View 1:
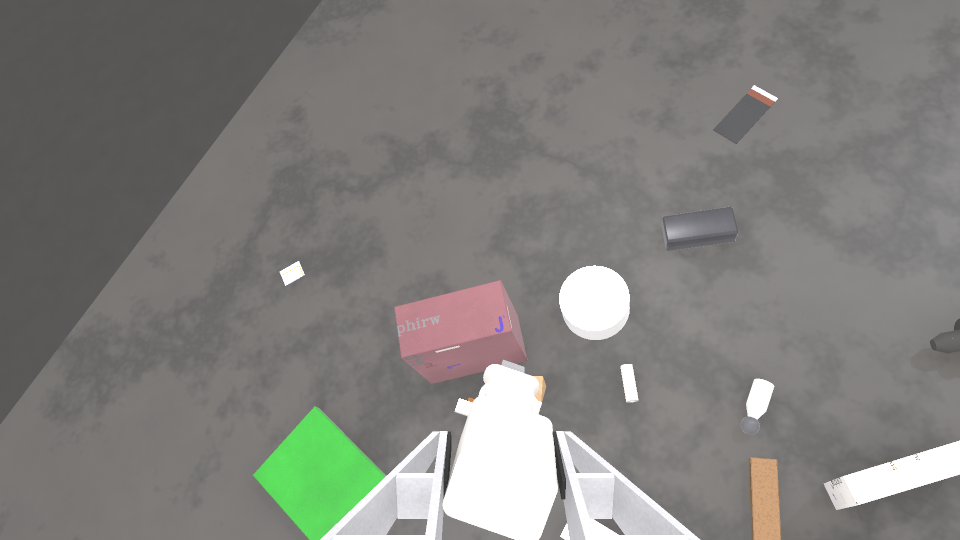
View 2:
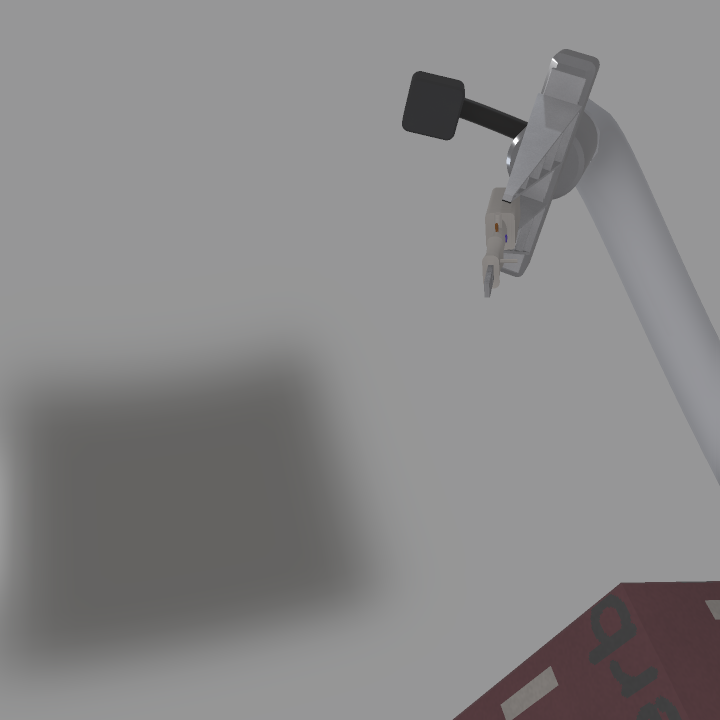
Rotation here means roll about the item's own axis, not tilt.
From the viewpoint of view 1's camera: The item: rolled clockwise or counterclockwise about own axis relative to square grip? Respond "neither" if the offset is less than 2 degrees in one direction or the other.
Clockwise
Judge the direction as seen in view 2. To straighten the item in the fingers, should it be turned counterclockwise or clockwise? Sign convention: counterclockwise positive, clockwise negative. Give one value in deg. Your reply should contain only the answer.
-18.3
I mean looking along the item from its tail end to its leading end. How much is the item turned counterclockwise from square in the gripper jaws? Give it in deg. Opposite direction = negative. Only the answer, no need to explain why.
-18.3
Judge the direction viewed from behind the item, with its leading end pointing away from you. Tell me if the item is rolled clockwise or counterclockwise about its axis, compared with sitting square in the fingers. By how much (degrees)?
18.3 degrees clockwise
